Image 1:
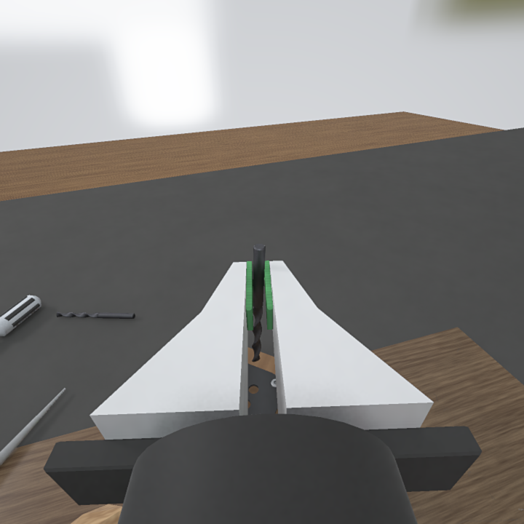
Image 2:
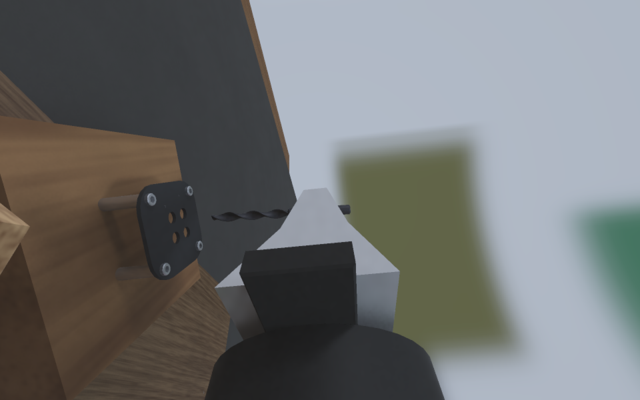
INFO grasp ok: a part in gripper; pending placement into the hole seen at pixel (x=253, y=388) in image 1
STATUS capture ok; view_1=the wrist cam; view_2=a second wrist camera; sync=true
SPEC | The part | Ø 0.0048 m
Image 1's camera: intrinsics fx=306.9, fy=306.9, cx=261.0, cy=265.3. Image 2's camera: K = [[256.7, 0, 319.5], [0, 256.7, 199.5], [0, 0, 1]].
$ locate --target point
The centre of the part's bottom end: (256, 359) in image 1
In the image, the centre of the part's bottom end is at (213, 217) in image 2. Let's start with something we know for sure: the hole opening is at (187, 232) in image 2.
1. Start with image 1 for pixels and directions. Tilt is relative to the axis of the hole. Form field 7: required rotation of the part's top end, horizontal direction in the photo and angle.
Left, 3°
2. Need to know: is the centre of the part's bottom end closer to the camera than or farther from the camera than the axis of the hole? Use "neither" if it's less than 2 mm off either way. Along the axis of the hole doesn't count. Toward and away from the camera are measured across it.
Farther
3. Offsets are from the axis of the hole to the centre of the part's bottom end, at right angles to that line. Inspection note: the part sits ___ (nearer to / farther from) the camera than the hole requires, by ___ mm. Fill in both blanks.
Farther from, 11.1 mm
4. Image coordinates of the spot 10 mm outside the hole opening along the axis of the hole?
(252, 376)
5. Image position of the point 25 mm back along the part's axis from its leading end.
(257, 325)
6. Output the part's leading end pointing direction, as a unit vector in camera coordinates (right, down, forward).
[-0.03, 0.82, 0.57]
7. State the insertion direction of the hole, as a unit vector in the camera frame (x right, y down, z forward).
[0.02, 0.82, 0.57]
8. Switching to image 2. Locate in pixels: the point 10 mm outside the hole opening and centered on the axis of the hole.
(208, 229)
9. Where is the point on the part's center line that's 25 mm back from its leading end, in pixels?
(263, 214)
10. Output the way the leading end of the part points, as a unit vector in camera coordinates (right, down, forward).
[-1.00, 0.06, 0.00]
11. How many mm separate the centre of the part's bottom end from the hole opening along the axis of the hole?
8.5 mm
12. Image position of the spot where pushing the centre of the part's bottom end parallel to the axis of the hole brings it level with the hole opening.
(196, 219)
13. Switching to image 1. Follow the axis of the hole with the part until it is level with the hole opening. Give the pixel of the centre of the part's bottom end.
(256, 370)
